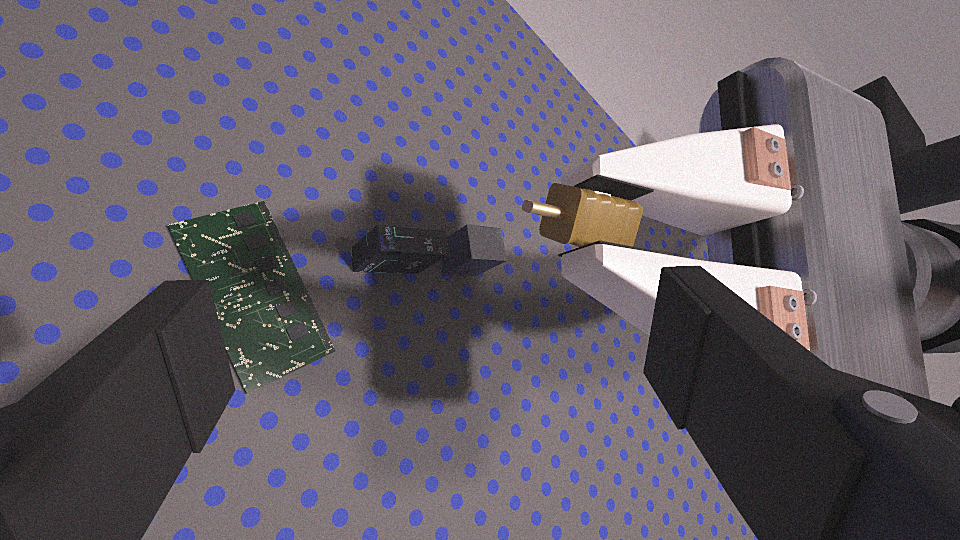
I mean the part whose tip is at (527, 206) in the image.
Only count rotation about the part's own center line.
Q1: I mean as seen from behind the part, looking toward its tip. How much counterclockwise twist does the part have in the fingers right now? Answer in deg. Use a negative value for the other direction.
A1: 26
